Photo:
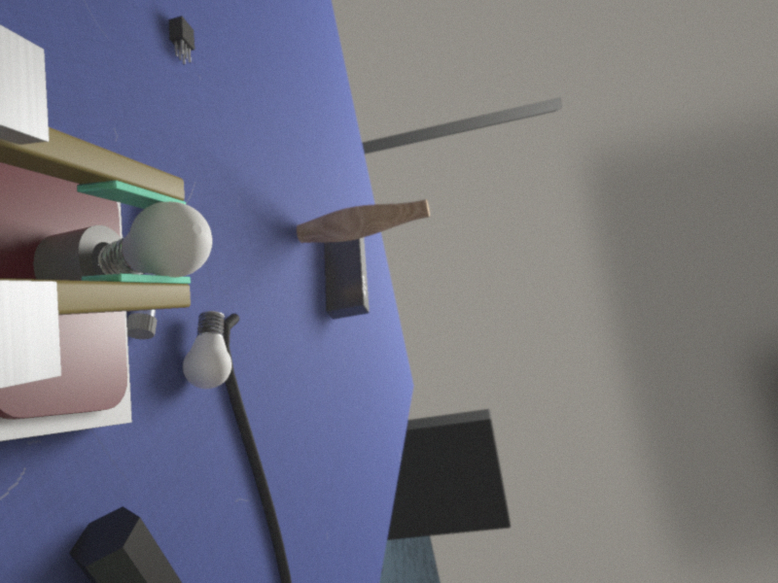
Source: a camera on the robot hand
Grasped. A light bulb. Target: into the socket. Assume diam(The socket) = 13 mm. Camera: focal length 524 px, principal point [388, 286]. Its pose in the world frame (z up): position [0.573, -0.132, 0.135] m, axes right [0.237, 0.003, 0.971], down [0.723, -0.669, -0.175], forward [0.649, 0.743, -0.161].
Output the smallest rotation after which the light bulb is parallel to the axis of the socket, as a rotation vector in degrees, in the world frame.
[-12, 16, 0]
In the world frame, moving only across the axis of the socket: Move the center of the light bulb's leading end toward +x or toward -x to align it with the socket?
-x
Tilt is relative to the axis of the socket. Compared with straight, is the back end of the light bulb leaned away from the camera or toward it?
Toward the camera
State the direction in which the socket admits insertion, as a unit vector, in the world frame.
[0.00, 0.00, -1.00]
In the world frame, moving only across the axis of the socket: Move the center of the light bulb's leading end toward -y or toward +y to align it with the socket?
-y
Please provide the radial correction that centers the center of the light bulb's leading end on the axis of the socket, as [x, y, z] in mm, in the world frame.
[-0.9, -0.6, 0.0]
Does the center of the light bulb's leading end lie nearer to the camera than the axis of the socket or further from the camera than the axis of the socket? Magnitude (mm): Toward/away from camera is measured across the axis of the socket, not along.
further, 1.0 mm
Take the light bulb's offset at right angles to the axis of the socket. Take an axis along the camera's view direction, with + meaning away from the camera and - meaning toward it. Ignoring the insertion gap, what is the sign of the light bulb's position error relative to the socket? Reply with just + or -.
+
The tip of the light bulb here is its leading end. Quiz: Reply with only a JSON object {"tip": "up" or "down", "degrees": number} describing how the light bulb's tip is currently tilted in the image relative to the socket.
{"tip": "down", "degrees": 7}
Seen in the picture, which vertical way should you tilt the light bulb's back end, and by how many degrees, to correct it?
Down, 7°
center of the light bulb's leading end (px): [116, 263]
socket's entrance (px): [107, 263]
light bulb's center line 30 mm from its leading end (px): [183, 234]
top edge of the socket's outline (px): [101, 241]
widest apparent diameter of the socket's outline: 44 px
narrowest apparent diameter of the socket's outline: 29 px
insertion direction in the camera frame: [-0.97, 0.17, 0.16]
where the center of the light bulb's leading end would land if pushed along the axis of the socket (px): [110, 264]
